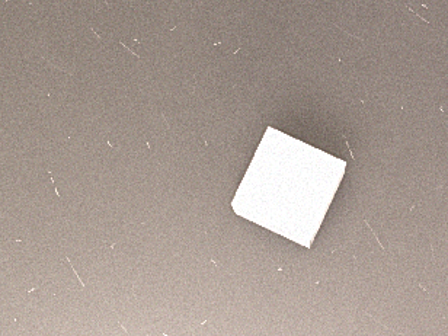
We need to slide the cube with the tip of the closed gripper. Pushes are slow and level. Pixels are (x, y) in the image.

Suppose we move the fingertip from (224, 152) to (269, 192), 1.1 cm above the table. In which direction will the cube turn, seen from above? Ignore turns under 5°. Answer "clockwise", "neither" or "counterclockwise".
counterclockwise
